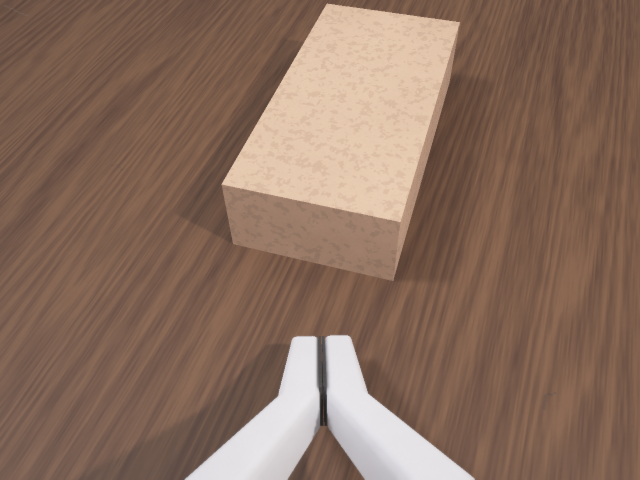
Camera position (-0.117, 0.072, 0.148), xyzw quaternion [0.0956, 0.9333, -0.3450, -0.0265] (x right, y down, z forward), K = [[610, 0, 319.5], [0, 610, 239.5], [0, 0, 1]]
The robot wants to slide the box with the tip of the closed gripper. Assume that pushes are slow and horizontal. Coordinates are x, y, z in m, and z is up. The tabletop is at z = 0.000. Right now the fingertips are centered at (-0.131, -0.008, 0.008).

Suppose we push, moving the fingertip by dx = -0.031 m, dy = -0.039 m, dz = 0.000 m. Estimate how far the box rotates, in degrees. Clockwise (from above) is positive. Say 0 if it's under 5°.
-10
